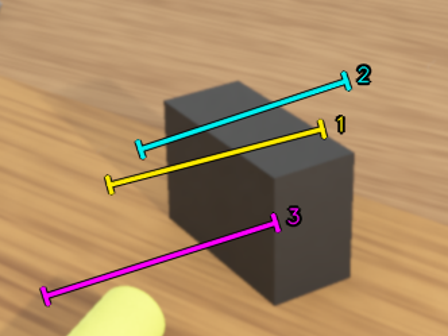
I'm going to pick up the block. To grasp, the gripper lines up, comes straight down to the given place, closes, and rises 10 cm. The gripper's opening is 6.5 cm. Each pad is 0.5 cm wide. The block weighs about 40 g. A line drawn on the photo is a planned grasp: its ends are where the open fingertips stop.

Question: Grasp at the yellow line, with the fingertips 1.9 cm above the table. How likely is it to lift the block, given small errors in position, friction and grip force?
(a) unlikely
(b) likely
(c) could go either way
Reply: b
